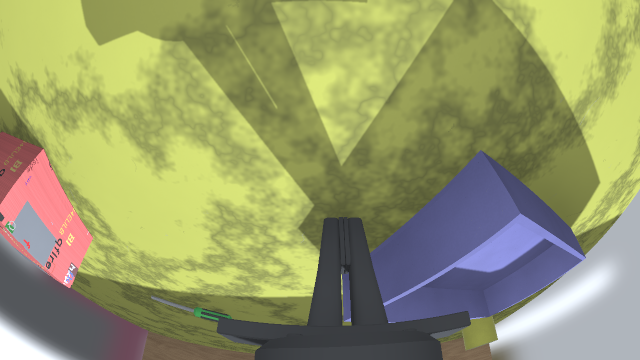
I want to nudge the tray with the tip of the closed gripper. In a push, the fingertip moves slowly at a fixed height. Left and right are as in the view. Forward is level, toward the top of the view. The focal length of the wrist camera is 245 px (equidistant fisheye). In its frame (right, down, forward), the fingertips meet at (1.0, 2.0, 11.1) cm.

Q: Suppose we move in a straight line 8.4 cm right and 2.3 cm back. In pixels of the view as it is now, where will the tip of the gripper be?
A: (473, 240)

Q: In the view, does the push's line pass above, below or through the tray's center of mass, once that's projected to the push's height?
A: Above it

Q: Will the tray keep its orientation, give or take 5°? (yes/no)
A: no

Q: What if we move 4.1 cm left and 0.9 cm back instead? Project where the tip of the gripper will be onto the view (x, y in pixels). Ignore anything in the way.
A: (258, 231)

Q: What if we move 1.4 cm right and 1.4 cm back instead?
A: (367, 239)
